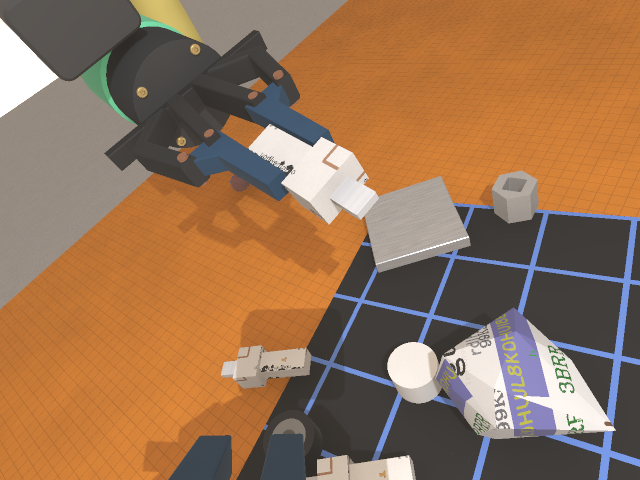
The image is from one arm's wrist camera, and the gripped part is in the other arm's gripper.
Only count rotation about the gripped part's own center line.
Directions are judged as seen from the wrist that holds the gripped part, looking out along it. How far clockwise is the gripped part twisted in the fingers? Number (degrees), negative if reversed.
8
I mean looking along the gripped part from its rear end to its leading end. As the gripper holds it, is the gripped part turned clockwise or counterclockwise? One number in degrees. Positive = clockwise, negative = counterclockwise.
8
